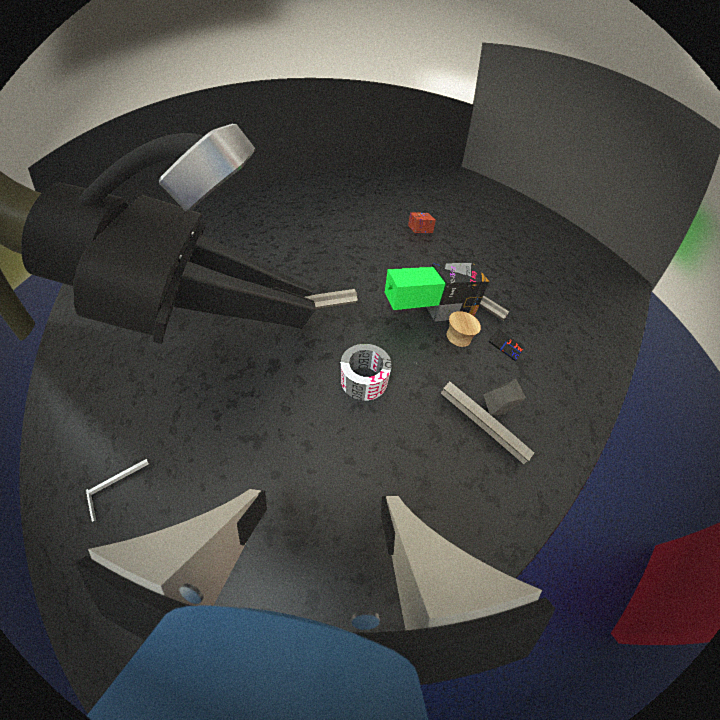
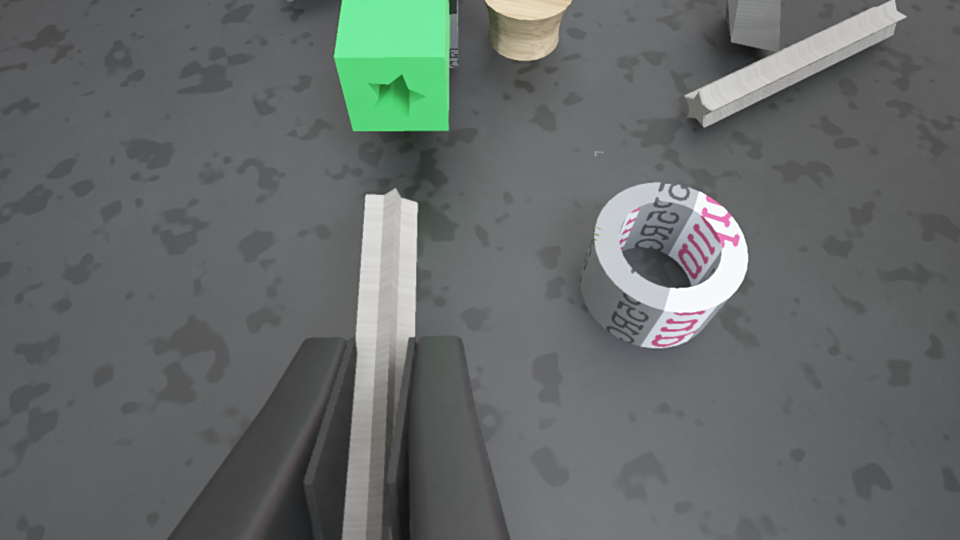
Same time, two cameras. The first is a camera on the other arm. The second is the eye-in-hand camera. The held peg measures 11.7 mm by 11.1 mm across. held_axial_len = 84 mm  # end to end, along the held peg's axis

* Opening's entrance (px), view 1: (390, 289)
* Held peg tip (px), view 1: (356, 295)
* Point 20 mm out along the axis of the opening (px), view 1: (367, 292)
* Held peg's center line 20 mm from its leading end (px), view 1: (332, 299)
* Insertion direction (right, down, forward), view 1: [0.97, -0.16, 0.19]
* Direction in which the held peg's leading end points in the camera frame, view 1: [0.97, -0.18, 0.18]
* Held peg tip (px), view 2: (390, 202)
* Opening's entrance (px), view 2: (395, 96)
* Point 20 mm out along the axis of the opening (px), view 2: (391, 160)
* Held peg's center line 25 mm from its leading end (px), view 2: (385, 302)
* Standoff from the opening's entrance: 30.0 mm
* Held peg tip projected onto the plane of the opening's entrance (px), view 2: (396, 104)
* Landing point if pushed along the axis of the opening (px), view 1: (390, 292)

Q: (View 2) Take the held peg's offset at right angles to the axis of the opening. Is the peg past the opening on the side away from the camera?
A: Yes

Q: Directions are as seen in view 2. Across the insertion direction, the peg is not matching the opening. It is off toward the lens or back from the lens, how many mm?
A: Back from the lens, 2.7 mm.

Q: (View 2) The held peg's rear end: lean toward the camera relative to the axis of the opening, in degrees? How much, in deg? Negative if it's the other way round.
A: -0.9
